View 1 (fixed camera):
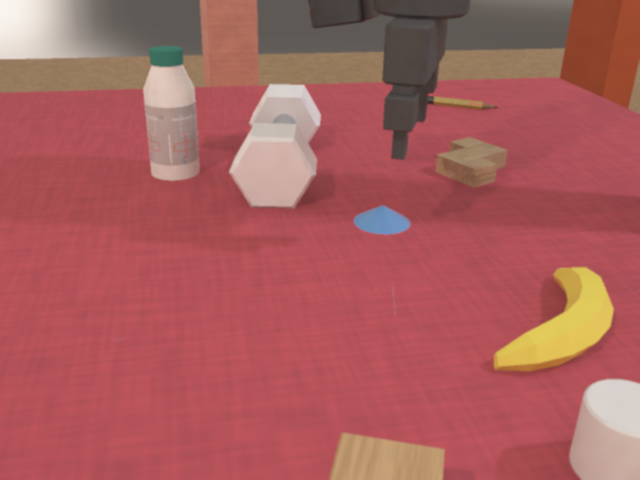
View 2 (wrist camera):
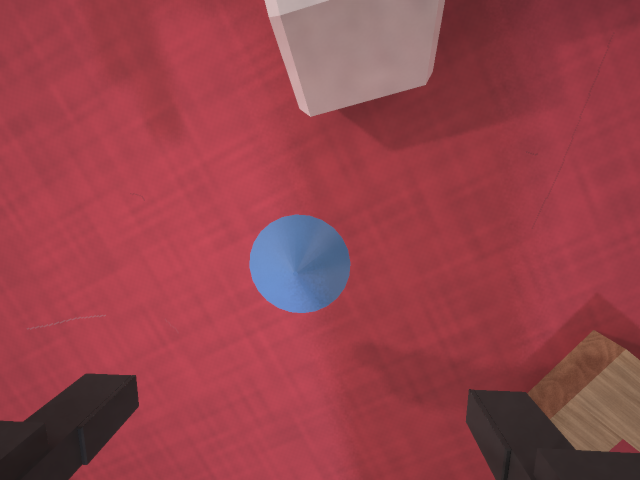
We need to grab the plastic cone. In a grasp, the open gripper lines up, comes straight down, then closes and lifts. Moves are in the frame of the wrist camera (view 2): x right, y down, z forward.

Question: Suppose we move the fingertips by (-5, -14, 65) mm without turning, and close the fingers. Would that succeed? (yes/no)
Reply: no
